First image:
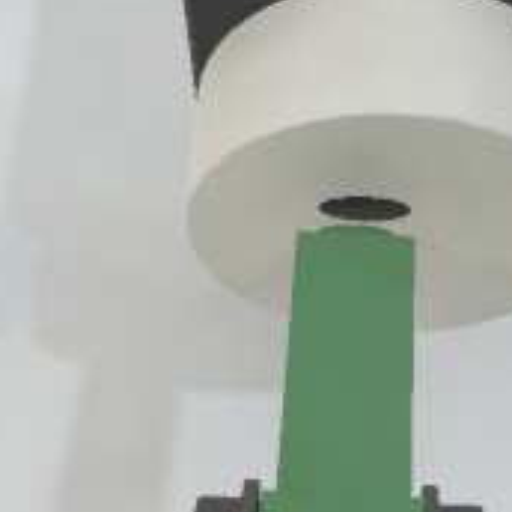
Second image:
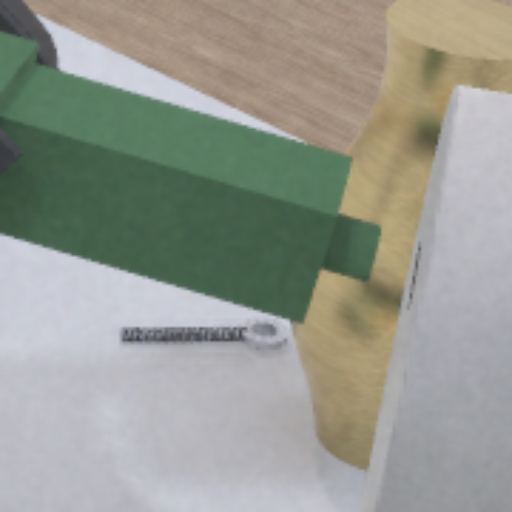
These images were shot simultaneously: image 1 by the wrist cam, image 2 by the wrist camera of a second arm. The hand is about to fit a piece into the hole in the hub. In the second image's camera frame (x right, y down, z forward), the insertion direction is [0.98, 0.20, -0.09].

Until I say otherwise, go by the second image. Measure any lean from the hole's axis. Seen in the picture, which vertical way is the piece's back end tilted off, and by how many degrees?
Up, 6.2°
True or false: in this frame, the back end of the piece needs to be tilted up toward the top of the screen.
False
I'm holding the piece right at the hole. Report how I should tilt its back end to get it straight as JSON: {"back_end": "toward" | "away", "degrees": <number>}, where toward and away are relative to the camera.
{"back_end": "away", "degrees": 2.6}
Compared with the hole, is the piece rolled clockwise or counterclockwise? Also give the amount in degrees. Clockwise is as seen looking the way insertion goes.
0.0 deg
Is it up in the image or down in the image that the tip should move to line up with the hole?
down
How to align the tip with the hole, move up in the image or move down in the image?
down
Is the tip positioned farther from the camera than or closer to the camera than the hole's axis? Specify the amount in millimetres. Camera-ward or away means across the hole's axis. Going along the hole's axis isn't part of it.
0.4 mm farther
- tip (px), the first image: (356, 234)
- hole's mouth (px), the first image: (364, 209)
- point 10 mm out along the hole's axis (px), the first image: (362, 270)
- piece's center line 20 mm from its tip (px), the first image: (350, 354)
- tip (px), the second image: (374, 253)
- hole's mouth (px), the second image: (414, 274)
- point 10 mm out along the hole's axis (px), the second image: (329, 259)
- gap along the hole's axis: 5.0 mm
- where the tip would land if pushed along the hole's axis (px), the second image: (417, 261)
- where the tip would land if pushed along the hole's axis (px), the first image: (357, 204)
